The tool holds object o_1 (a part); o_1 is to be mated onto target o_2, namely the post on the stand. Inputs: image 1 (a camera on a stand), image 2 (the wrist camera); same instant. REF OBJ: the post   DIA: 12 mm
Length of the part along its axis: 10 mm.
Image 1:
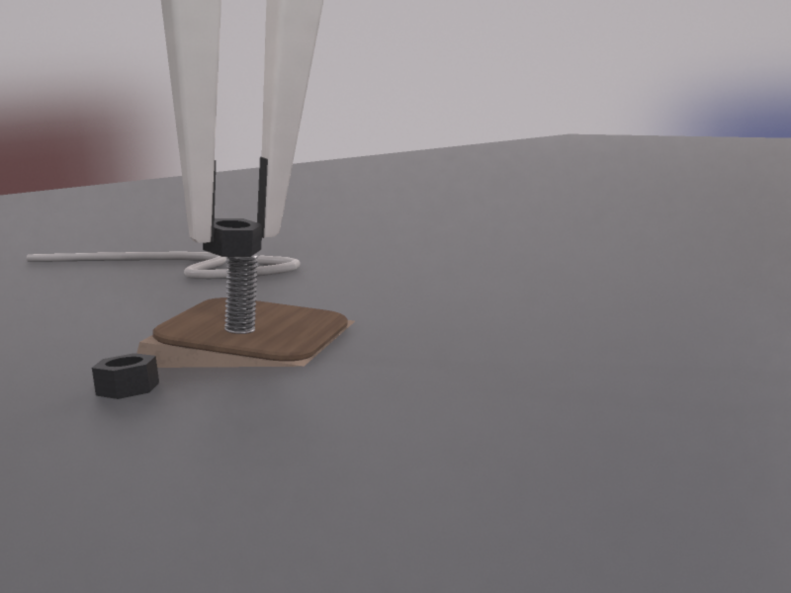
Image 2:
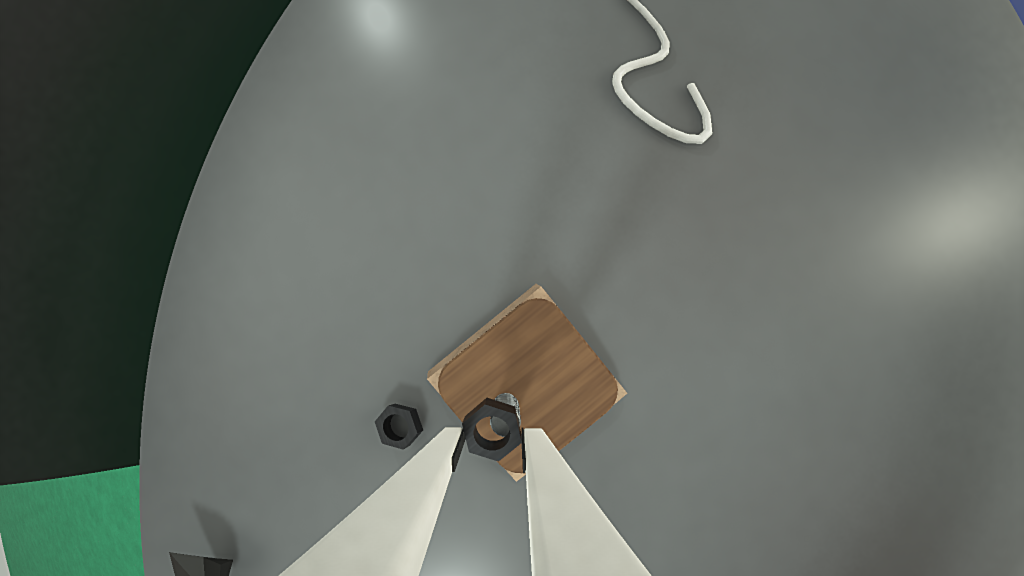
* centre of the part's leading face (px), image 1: (232, 250)
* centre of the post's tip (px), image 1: (242, 254)
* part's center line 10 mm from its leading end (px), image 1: (233, 224)
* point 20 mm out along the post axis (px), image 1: (244, 202)
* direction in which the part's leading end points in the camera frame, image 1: [-0.08, 0.95, 0.28]
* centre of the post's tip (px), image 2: (505, 422)
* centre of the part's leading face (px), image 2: (493, 424)
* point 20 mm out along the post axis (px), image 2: (505, 438)
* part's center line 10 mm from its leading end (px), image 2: (491, 433)
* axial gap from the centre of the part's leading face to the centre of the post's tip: 1.8 mm
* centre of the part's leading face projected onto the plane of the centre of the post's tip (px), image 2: (493, 423)
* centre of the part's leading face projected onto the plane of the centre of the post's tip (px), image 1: (232, 255)
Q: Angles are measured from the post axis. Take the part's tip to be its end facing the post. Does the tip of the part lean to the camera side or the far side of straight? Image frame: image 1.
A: It leans to the far side, by 3°.
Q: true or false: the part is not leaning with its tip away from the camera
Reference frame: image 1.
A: false
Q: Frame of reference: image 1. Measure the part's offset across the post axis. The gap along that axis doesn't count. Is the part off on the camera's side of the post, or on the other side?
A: the camera's side
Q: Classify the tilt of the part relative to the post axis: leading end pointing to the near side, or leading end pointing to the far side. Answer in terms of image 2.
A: near side
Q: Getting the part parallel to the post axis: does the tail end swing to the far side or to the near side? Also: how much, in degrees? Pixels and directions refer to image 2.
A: 3 degrees to the near side
